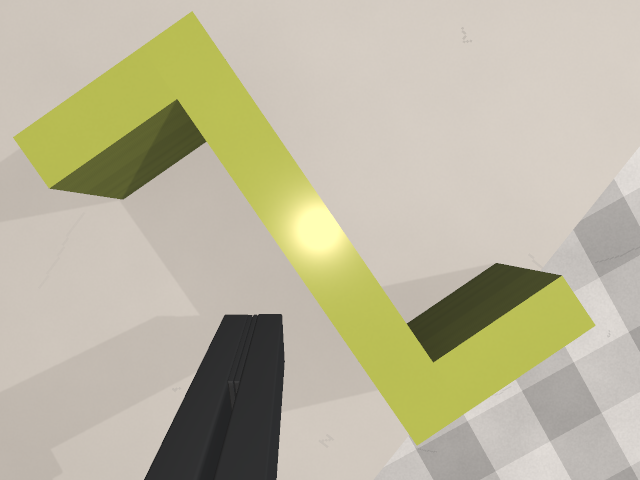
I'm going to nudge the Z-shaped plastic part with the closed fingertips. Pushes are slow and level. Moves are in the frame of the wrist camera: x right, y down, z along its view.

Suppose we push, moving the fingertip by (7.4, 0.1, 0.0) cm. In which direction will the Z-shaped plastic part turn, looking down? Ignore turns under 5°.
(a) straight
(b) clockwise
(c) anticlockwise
c
